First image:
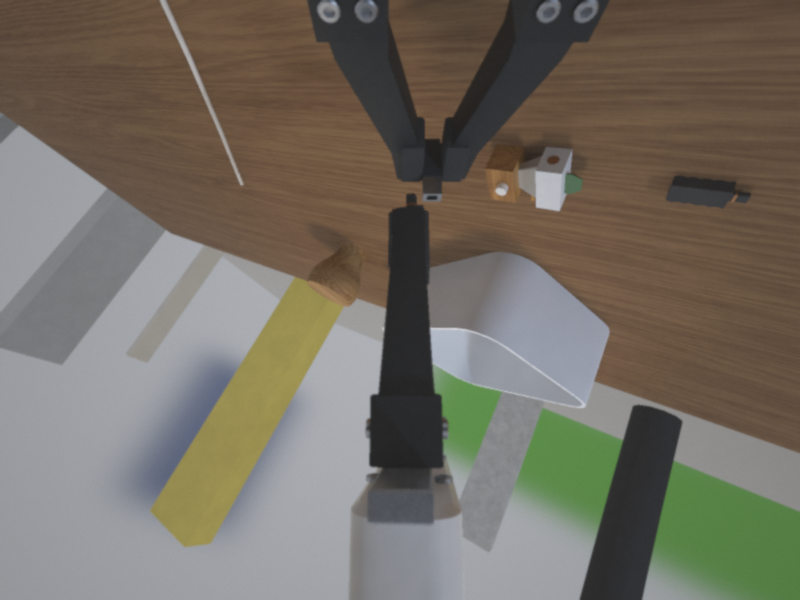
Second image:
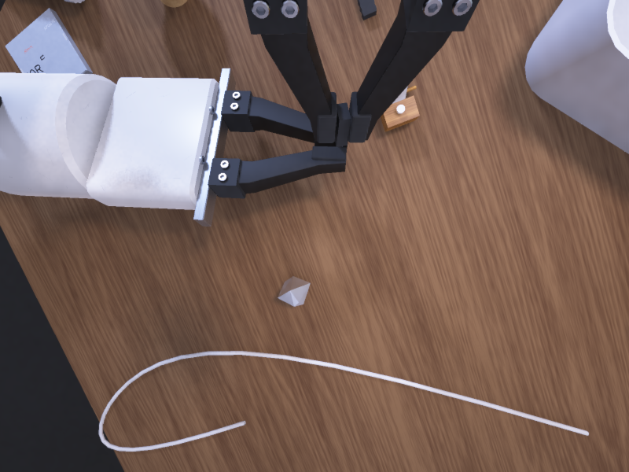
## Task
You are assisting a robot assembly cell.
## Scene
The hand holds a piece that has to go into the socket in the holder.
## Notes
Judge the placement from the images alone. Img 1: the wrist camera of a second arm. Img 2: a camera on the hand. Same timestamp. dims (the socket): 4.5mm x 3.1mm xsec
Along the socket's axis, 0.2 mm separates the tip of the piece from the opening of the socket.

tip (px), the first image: (411, 195)
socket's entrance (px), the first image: (432, 197)
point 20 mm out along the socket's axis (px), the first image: (433, 246)
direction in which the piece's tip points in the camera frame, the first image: [0.00, -0.97, 0.24]
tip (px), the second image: (339, 144)
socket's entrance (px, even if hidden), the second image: (343, 132)
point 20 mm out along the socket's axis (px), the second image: (347, 106)
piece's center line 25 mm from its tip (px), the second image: (343, 113)
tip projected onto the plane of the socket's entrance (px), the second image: (339, 144)
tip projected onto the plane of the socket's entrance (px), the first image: (411, 194)

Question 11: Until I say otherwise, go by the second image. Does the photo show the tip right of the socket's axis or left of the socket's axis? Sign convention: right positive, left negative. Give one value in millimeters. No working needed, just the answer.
-1.6

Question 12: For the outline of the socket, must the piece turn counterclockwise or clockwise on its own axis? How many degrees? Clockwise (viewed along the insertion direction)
Hard to tell from this view: somewhere between 28° clockwise and 4° counterclockwise. A closer look or another angle would help.

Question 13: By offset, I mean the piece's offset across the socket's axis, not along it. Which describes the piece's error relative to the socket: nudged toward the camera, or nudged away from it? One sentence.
It's nudged toward the camera.
